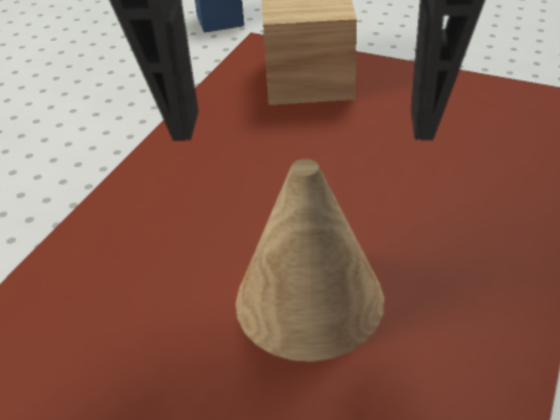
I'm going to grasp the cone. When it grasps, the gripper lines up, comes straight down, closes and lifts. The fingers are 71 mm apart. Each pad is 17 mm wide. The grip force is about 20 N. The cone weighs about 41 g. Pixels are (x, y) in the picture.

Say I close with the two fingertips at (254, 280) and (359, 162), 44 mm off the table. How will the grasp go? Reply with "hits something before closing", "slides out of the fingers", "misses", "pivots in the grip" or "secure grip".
secure grip
